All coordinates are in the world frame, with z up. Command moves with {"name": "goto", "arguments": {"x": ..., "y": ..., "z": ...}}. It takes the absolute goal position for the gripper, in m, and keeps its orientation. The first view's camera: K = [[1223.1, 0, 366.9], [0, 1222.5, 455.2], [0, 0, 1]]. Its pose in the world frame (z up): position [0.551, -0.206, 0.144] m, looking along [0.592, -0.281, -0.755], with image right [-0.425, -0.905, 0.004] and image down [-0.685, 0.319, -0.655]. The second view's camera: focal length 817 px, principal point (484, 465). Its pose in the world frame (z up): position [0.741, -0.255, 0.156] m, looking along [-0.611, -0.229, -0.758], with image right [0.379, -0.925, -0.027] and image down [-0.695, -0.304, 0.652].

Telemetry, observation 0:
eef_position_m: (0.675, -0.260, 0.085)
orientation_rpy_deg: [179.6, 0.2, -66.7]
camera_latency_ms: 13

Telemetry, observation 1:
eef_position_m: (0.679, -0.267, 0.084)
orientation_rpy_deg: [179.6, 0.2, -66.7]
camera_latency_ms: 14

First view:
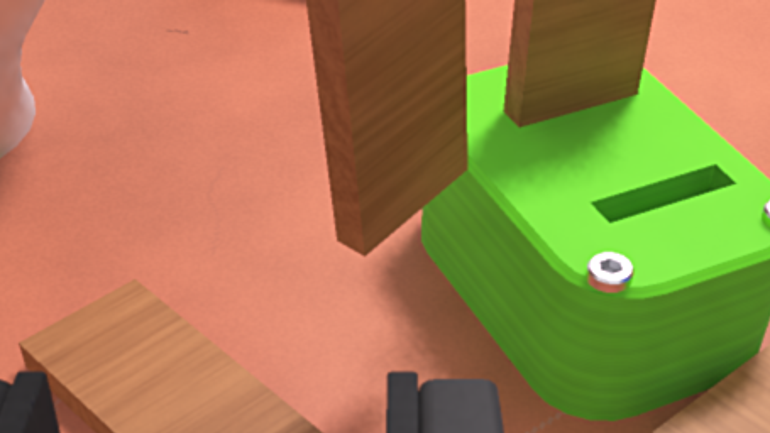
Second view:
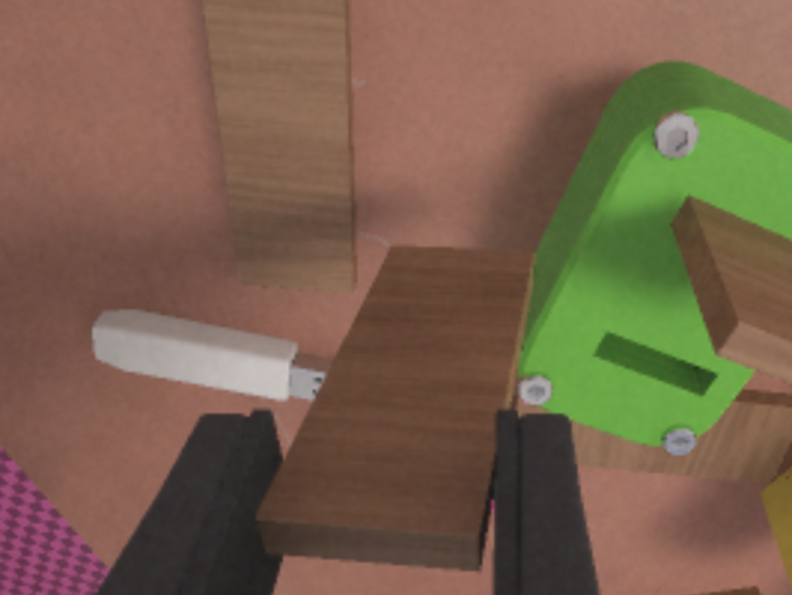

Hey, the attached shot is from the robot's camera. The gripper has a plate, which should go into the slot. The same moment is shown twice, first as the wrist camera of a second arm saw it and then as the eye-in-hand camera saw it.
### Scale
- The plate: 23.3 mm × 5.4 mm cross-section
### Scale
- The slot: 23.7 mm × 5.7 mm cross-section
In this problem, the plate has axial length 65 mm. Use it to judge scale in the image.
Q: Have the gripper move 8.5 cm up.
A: {"name": "goto", "arguments": {"x": 0.679, "y": -0.267, "z": 0.169}}
